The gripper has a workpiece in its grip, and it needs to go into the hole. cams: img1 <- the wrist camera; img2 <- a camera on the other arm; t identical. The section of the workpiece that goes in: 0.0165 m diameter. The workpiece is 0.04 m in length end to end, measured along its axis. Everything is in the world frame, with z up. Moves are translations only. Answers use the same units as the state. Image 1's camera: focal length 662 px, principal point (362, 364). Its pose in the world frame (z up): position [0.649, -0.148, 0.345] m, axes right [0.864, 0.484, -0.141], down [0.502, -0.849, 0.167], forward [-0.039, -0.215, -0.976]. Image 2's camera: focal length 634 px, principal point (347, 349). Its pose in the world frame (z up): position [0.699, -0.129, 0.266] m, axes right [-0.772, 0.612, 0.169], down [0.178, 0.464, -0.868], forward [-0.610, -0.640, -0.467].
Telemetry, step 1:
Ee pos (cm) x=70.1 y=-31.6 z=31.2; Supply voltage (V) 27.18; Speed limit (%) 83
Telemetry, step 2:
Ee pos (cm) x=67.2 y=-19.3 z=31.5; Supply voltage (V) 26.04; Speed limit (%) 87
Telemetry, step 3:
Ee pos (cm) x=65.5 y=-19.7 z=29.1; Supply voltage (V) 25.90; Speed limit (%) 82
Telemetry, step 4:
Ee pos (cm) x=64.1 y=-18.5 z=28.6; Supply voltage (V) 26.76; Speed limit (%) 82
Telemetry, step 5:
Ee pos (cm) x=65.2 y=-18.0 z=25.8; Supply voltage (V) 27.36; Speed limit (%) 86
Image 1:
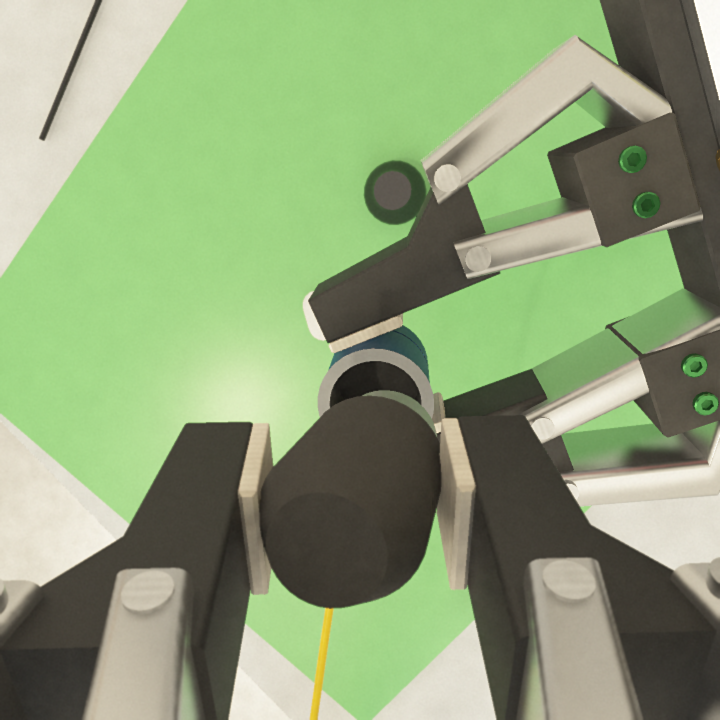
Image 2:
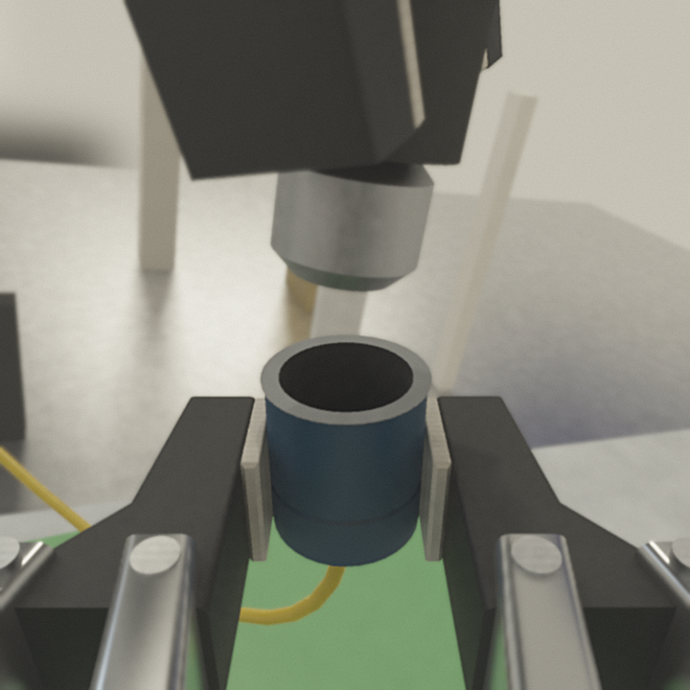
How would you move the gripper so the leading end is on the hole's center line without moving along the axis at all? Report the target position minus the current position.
x=-0.2 y=-0.2 z=0.0
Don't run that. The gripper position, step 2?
x=67.2 y=-19.3 z=31.5
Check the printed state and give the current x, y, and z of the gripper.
x=65.2 y=-18.0 z=25.8
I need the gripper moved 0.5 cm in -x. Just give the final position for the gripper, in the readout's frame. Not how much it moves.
x=64.7 y=-18.0 z=25.8
